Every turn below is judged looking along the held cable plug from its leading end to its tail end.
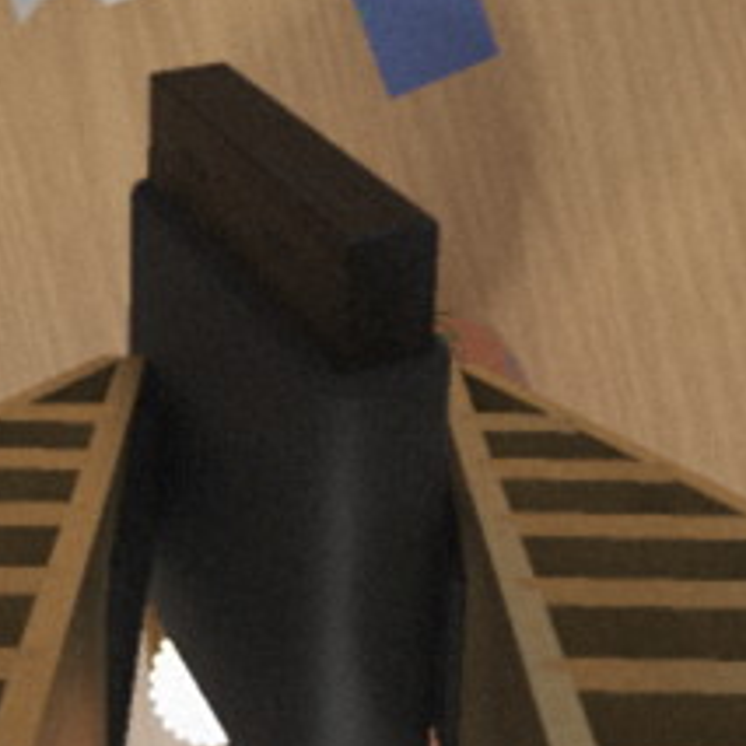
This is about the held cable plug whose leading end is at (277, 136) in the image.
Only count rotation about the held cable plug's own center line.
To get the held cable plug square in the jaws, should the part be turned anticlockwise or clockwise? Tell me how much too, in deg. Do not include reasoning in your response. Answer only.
Clockwise, 28 degrees
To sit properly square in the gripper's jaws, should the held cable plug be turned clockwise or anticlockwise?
Clockwise
